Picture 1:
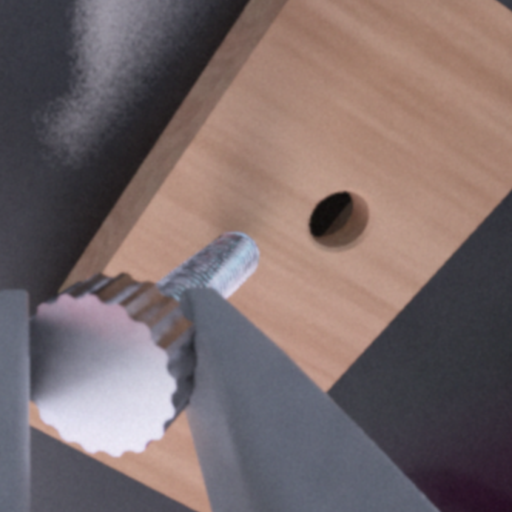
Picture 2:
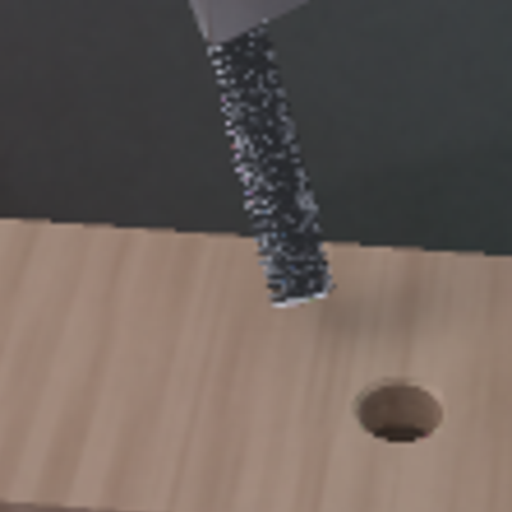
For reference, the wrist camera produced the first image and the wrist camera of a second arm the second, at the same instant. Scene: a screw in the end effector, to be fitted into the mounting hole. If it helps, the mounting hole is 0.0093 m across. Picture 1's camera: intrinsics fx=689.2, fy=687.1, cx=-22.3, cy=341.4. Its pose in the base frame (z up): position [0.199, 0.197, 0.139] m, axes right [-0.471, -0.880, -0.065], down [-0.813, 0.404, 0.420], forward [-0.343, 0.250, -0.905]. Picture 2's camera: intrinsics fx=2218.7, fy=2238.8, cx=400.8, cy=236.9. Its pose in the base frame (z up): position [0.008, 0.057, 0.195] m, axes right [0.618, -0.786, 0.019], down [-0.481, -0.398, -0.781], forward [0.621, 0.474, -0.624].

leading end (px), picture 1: (234, 254)
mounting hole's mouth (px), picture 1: (340, 220)
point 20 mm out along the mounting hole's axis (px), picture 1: (402, 259)
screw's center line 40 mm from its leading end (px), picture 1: (122, 350)
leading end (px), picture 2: (303, 298)
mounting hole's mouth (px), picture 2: (400, 408)
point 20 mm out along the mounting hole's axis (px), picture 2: (404, 266)
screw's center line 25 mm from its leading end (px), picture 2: (250, 81)
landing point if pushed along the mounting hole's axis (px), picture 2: (303, 325)
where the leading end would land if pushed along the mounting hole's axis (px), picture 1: (228, 247)

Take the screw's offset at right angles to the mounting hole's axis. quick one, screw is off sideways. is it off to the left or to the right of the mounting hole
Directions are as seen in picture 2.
to the left

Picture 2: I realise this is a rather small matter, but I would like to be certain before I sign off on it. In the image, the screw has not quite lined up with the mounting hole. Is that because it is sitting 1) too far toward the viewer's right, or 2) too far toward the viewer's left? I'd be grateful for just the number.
2

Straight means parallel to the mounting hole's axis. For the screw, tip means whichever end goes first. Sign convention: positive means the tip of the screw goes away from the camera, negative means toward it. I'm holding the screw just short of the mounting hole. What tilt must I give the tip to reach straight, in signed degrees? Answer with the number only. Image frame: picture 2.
30

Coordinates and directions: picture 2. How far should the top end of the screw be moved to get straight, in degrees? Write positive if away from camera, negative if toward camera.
-30°

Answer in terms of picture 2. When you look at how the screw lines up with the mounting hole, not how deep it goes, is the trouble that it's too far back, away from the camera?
Yes

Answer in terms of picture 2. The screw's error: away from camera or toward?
Away from the camera.

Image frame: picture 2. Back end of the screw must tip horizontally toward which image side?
Right

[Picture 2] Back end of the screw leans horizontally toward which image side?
Left

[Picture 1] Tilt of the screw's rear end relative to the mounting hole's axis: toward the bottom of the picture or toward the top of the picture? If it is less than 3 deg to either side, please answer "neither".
neither

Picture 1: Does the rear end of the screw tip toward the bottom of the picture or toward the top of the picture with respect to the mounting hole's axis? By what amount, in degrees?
down, 2 deg

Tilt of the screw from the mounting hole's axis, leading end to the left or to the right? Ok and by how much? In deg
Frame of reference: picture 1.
right, 33 deg

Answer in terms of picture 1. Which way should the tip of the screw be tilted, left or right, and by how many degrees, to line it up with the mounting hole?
Left, 33 degrees
